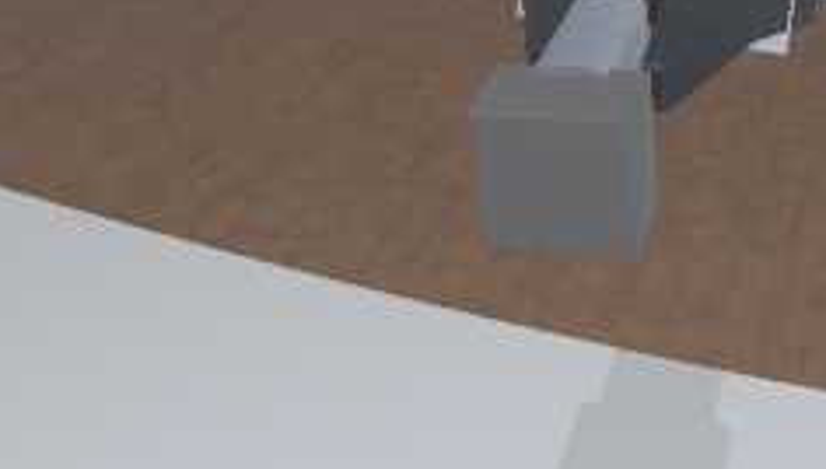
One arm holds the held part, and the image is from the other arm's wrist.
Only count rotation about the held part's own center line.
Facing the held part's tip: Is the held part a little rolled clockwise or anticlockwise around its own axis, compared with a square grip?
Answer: Anticlockwise
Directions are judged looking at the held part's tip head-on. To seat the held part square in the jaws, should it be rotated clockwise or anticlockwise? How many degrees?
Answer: 7 degrees clockwise
